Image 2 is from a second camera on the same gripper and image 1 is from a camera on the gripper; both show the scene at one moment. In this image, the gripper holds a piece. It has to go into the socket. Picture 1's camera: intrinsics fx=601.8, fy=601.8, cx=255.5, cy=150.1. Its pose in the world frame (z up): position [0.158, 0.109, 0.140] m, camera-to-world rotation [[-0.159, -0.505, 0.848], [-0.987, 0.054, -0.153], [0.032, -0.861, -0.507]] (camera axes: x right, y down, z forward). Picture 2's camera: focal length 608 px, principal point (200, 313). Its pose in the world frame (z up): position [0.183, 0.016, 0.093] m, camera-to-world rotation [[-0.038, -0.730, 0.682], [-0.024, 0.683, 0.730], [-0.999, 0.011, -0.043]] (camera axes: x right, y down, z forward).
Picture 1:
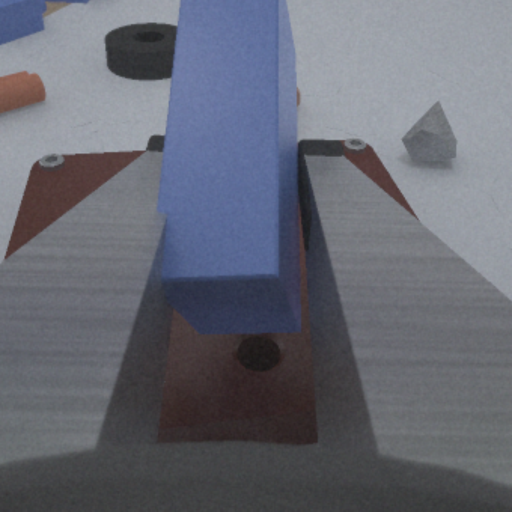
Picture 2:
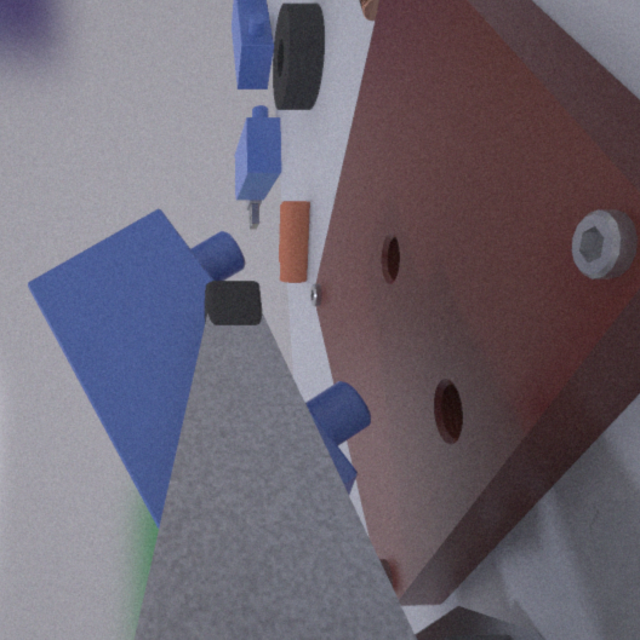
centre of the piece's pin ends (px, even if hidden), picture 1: (261, 199)
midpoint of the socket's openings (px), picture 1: (245, 285)
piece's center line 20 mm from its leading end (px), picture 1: (241, 146)
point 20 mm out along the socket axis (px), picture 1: (247, 208)
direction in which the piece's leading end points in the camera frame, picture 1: [0.17, 0.51, 0.85]
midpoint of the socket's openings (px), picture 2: (415, 326)
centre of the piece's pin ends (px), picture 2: (291, 318)
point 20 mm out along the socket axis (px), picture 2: (300, 327)
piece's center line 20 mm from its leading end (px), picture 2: (189, 381)
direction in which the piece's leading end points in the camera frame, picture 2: [0.85, -0.51, 0.14]
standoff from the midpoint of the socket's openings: 22.0 mm
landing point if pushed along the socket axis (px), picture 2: (420, 317)
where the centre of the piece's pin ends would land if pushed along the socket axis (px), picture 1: (257, 284)
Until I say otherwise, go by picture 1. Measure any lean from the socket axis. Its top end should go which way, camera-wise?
Away from the camera.
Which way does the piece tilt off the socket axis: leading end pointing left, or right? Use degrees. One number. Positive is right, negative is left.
11
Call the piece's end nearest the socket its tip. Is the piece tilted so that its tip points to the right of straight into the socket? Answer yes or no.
yes
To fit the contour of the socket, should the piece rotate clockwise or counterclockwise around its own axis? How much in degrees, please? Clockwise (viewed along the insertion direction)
12 deg counterclockwise
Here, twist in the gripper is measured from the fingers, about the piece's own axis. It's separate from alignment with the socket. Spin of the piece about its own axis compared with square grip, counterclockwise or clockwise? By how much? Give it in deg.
0 deg
